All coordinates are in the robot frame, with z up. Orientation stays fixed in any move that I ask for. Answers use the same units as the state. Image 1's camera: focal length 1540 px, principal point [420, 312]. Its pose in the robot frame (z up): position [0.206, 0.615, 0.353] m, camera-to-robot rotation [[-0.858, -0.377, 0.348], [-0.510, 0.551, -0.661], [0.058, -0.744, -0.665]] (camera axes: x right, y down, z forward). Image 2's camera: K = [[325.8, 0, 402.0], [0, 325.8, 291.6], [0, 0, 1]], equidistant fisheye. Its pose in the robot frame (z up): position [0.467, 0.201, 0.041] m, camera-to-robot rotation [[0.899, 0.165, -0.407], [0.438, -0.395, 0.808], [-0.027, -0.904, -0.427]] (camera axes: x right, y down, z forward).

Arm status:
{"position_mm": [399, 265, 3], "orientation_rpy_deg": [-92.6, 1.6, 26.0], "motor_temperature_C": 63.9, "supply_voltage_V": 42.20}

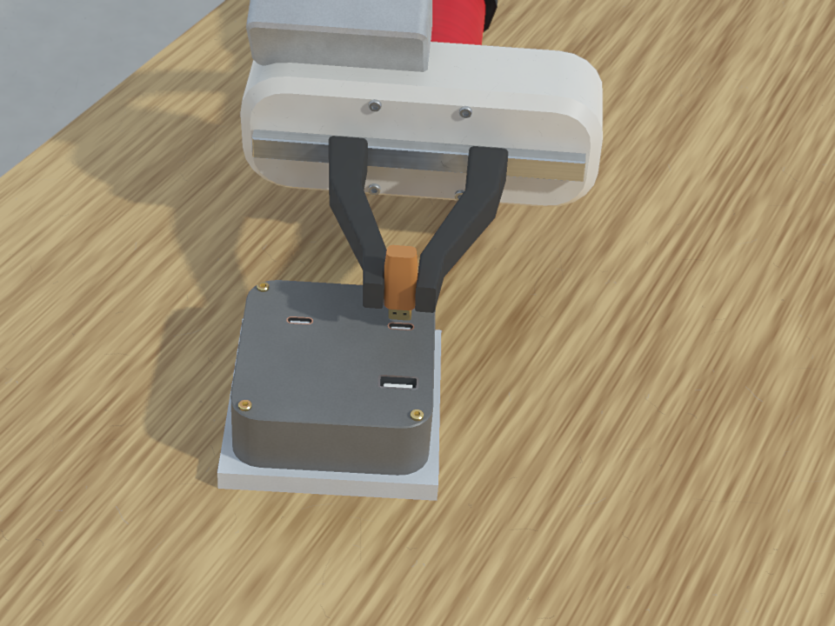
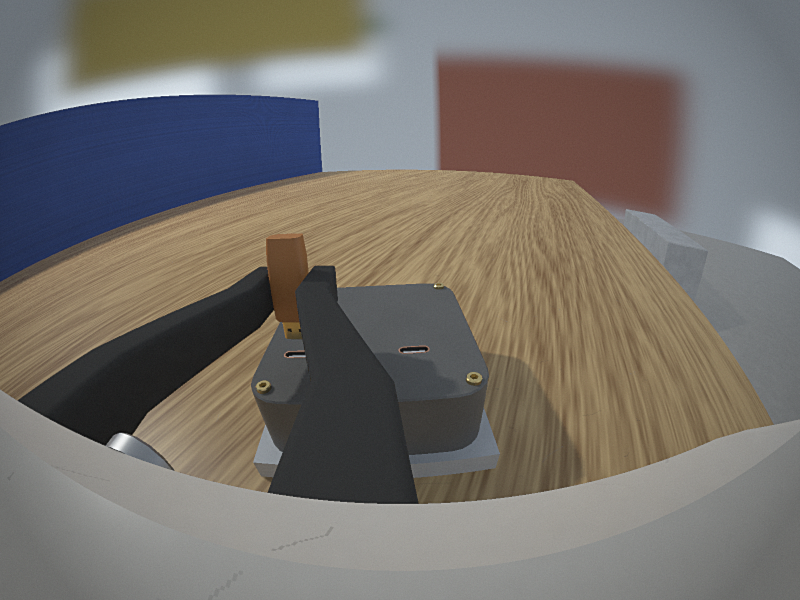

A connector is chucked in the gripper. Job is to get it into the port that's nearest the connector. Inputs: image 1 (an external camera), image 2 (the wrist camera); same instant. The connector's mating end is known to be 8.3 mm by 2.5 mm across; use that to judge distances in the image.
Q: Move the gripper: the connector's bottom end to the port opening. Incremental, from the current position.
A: [0, -2, -5]
